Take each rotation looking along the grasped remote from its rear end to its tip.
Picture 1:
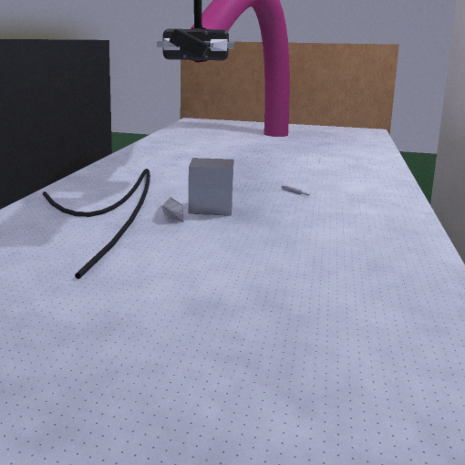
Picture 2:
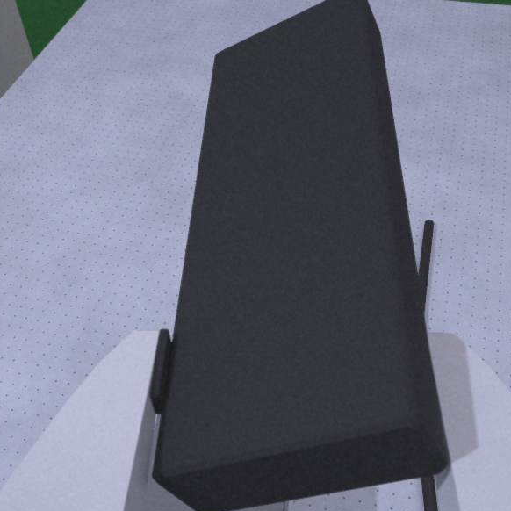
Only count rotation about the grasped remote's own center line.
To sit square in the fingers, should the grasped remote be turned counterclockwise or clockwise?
clockwise
